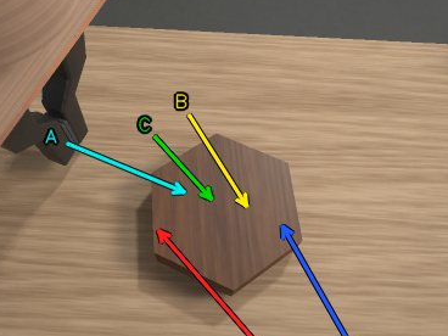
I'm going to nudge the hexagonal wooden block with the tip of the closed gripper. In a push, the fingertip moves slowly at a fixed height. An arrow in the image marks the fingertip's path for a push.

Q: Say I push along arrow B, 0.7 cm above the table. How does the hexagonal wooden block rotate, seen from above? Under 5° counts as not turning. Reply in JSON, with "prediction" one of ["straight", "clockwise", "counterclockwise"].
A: {"prediction": "clockwise"}
